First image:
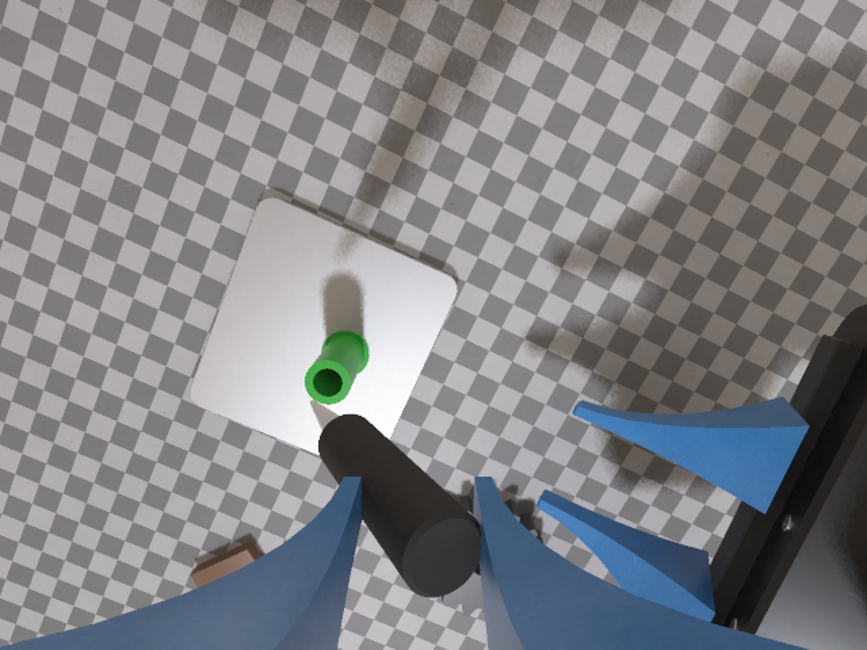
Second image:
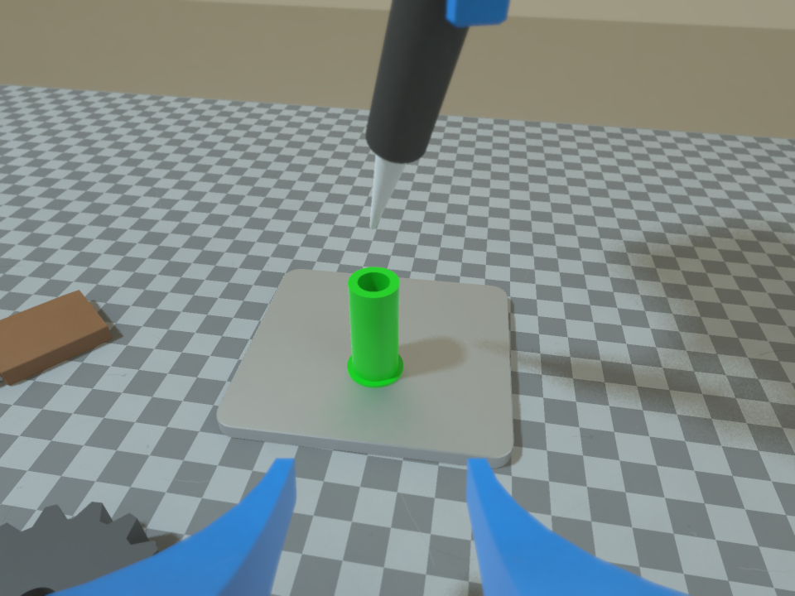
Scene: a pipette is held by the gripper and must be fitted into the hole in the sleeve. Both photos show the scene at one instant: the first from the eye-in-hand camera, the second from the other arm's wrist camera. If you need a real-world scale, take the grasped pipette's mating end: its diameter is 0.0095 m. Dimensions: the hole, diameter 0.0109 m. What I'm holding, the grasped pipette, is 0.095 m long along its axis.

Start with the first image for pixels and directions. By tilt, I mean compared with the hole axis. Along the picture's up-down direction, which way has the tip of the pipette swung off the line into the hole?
Downward

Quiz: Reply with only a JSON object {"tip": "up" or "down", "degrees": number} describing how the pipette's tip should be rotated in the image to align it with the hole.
{"tip": "up", "degrees": 3}
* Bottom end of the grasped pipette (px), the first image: (312, 402)
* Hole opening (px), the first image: (327, 382)
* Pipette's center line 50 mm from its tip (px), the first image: (360, 457)
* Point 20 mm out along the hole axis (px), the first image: (315, 402)
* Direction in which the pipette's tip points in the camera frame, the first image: [-0.44, -0.14, 0.89]
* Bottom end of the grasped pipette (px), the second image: (372, 226)
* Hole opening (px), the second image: (373, 281)
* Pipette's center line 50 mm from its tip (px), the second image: (406, 104)
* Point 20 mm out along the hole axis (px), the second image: (372, 229)
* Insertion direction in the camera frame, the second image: [-0.01, 0.78, 0.62]
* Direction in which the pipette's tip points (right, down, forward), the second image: [-0.19, 0.44, 0.87]
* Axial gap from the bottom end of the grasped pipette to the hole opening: 2.06 cm
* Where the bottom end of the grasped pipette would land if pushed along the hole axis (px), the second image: (373, 280)
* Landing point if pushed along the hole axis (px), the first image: (325, 382)

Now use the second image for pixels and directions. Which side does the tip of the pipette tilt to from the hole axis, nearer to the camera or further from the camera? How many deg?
Further, 25 degrees

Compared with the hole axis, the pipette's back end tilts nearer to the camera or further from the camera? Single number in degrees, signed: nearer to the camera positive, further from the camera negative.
25
